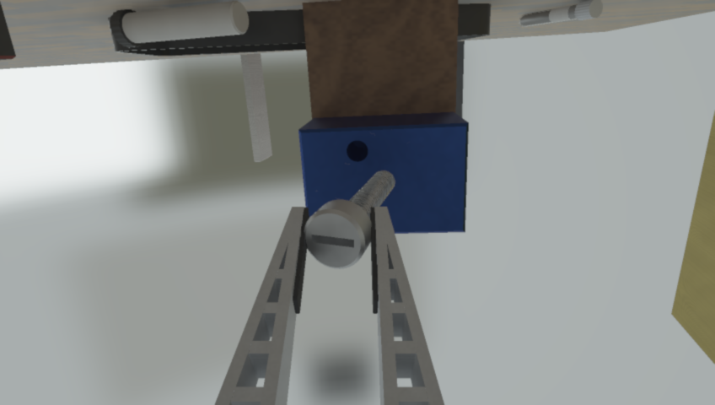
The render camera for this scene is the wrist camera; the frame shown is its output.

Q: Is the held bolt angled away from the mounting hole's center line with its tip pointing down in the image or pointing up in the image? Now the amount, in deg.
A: 1.0° up

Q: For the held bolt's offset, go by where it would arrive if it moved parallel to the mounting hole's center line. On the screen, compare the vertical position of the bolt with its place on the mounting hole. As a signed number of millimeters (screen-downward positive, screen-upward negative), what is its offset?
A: +6.2 mm

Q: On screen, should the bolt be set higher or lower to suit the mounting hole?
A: higher

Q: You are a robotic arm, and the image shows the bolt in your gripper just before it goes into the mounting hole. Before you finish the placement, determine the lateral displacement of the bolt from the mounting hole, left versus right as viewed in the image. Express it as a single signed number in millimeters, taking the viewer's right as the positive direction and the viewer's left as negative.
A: +13.6 mm

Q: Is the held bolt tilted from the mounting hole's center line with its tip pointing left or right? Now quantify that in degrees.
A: 13.3° right

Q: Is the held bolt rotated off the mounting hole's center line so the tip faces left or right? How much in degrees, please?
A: 13.3° right
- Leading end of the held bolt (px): (384, 181)
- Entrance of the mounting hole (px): (357, 151)
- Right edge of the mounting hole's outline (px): (368, 151)
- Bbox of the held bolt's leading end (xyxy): [373, 170, 395, 191]
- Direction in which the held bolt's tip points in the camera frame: [0.29, -0.32, 0.90]
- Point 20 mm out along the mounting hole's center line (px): (354, 159)

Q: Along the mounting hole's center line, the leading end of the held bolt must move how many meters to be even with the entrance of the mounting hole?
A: Can't tell exactly when looking along the axis: about 0.0310 to 0.0530 m. A look from the side would help.
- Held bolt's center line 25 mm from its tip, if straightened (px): (383, 199)
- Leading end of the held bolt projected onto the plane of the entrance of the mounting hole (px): (384, 163)
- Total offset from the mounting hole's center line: 0.0150 m
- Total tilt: 13.3°
